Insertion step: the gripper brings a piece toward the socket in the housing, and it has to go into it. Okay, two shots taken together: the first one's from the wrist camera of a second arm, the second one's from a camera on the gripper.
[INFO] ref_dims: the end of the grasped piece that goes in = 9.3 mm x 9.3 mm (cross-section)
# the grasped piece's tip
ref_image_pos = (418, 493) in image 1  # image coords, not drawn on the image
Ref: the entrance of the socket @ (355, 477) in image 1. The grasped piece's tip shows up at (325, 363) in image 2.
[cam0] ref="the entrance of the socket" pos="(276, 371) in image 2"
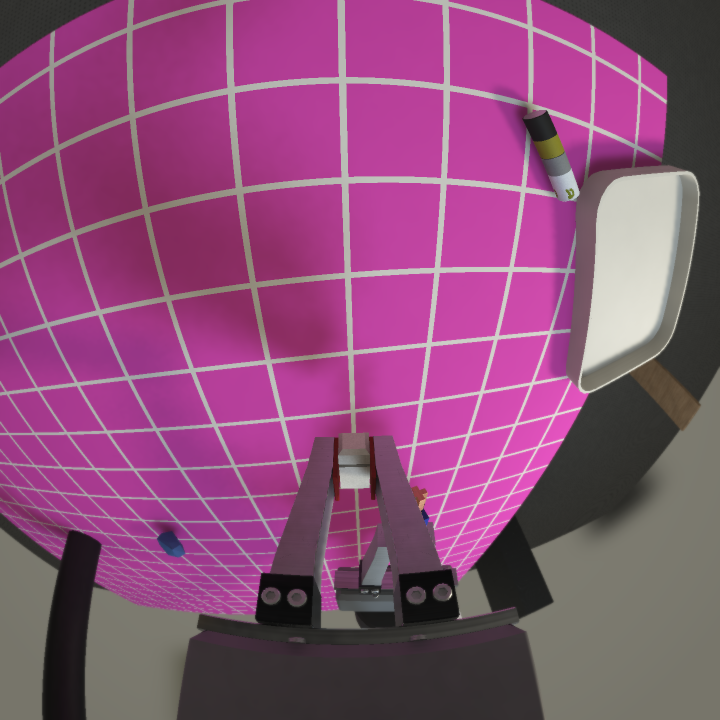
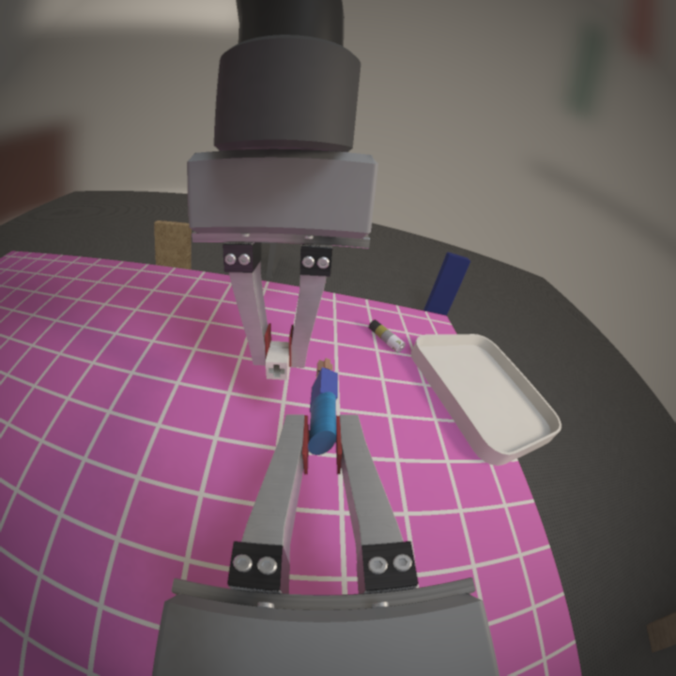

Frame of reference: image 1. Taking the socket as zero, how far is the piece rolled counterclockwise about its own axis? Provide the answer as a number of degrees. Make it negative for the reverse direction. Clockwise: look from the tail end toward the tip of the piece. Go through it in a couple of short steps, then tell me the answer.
Across its tip, its midline runs from (410, 496) to (426, 490)
Matched to the socket, that would run from (409, 493) to (427, 492)
So it's rolled about 19° clockwise
Final answer: -19

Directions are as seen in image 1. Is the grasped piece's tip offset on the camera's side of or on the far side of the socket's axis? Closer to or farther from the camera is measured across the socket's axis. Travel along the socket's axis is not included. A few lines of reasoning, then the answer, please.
Image 1: tip at (418, 493), socket at (355, 477)
Image 2: tip at (325, 363), socket at (276, 371)
Let g be the gap along the axis, d the offset away from image 1's camera, and s the offset to the right in image 1
s ≈ 31.6 mm
In image 1 it looks 9.6 mm out along the axis: 0.61 g - 0.78 d + 0.12 s = 9.6
In image 2 it looks -10.8 mm out along the axis: 0.62 g + 0.74 d - 0.27 s = -10.8
Solving: g = 2.7 mm, d = -5.3 mm
Final answer: camera's side

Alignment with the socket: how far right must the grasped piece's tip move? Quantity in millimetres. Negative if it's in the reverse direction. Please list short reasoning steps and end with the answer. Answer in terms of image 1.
Tip at (418, 493), socket at (355, 477)
Gap along the axis ≈ 2.5 mm
Pushed straight in, it lands at (419, 490)
Its miss has a component of 65.0 px right
Scale that way ≈ 2.05 px/mm
Offset = 65.0 / 2.05 = 31.7 mm
Final answer: -31.7

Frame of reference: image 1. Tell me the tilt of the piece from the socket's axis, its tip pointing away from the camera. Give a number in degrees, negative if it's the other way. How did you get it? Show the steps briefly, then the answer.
Tip at (418, 493)
10 mm back along its center line: (415, 503)
If it were straight, that would be at (416, 504)
The difference has a component of 0.3 px away from the camera
At about 1.59 px/mm, that's 0.3 / 1.59 = 0.2 mm
Its tail end leans asin(0.2 / 10) = 1° that way, so its tip points towards the camera
Final answer: -1

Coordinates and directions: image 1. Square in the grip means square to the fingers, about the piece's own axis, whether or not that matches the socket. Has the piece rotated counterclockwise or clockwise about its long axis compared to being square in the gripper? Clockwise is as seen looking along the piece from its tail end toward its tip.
clockwise
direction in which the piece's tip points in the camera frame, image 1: [0.01, -0.84, -0.54]
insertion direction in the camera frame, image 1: [-0.01, -0.85, -0.52]
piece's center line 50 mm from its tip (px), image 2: (322, 425)
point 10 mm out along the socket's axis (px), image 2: (274, 380)
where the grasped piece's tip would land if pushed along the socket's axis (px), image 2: (325, 361)
